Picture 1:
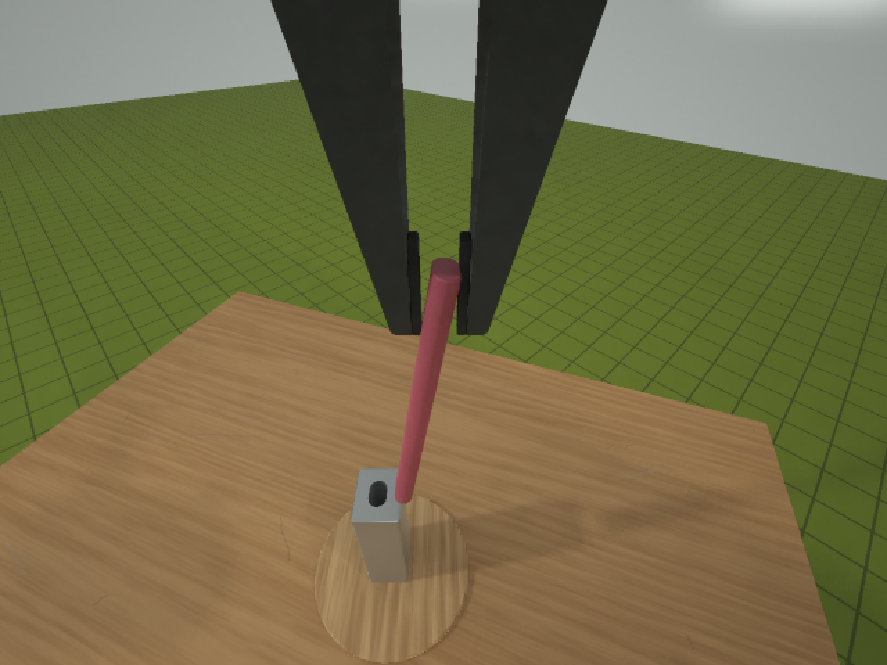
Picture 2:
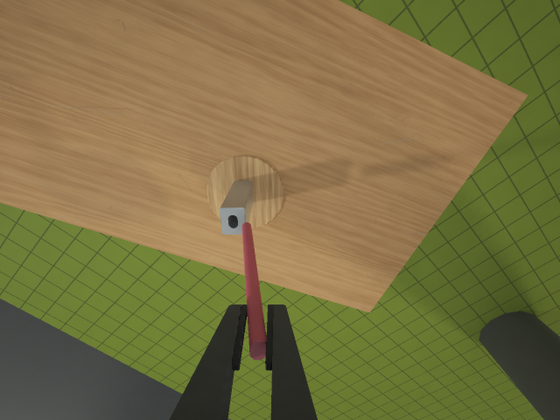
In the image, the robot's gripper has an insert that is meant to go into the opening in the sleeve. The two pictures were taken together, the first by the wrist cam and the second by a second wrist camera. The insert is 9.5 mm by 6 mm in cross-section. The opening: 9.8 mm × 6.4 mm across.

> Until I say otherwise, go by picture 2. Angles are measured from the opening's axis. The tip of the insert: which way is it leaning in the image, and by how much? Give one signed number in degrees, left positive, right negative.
8°
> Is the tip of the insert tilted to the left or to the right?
The tip is tilted to the left.
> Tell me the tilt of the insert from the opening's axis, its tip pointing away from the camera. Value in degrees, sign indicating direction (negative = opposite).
3
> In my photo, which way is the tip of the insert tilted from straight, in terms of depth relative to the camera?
Away from the camera
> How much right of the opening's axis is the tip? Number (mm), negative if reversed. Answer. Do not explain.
9.8
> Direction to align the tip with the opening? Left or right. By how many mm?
9.8 mm left
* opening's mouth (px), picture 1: (378, 493)
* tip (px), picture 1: (403, 490)
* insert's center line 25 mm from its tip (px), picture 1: (411, 448)
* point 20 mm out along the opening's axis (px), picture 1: (371, 462)
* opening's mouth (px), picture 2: (233, 221)
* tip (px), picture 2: (246, 228)
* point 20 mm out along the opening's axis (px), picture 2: (227, 237)
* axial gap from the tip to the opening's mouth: 5.8 mm
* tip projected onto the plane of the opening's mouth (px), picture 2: (247, 224)
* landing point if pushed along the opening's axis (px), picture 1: (404, 499)
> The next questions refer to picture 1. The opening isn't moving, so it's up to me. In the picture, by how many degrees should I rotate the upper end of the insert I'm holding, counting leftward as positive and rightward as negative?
9°
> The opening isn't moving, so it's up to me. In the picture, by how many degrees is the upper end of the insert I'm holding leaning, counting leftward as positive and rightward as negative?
-9°
